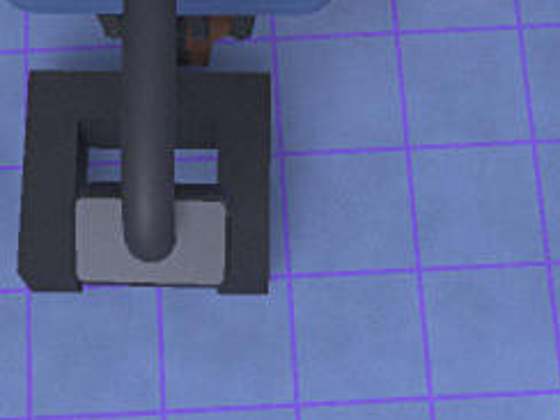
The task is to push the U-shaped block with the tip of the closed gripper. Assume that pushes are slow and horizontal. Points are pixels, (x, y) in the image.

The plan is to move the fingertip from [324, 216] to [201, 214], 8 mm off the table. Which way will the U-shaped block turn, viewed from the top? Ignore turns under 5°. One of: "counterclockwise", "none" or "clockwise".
clockwise
